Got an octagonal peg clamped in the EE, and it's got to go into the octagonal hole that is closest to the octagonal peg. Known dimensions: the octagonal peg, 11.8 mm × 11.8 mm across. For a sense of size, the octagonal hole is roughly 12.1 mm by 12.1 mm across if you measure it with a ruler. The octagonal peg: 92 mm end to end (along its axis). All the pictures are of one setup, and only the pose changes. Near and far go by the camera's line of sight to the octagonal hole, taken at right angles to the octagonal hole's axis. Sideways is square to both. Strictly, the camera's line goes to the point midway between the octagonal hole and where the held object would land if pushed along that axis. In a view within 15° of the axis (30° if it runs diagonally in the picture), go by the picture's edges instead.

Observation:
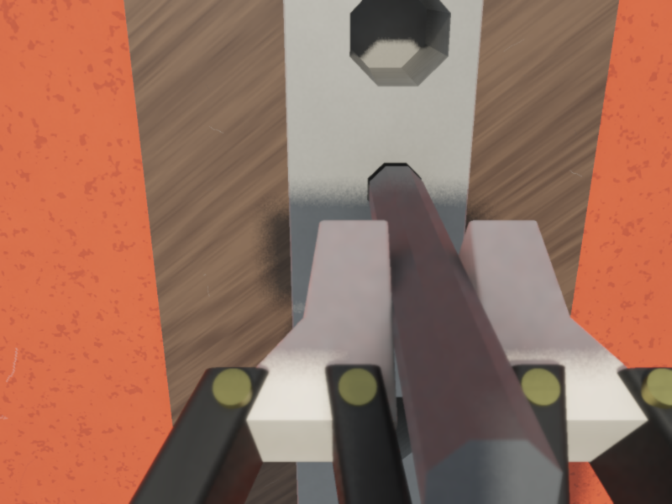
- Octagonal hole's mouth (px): (394, 189)

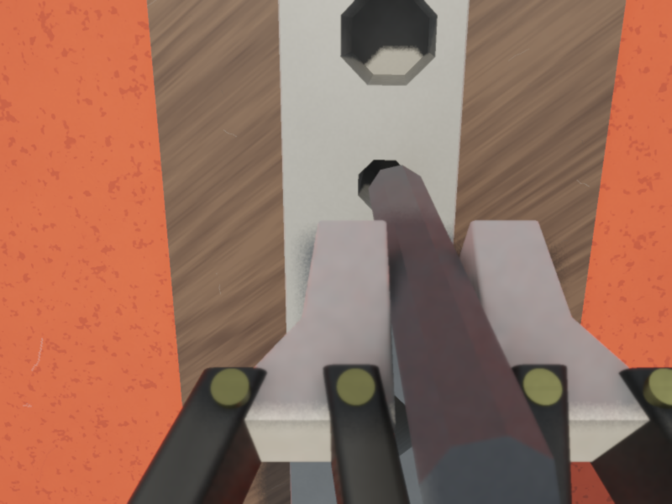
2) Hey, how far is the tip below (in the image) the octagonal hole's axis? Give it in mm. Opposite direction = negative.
0
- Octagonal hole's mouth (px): (384, 185)

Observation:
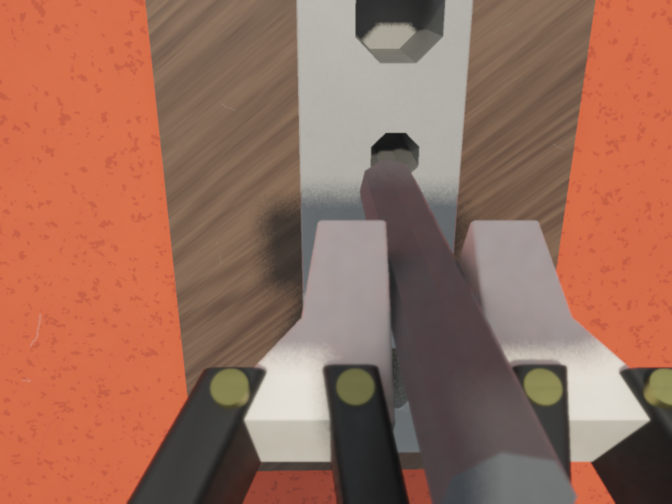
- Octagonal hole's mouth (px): (394, 156)
